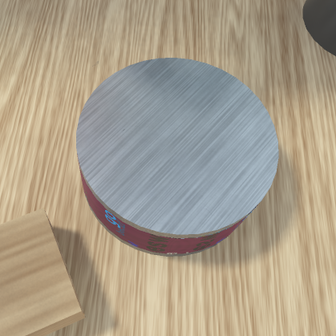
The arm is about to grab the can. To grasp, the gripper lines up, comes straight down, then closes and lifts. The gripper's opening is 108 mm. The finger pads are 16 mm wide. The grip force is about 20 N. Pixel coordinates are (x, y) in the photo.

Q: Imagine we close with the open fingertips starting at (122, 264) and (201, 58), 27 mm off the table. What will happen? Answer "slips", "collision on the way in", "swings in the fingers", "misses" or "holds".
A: holds
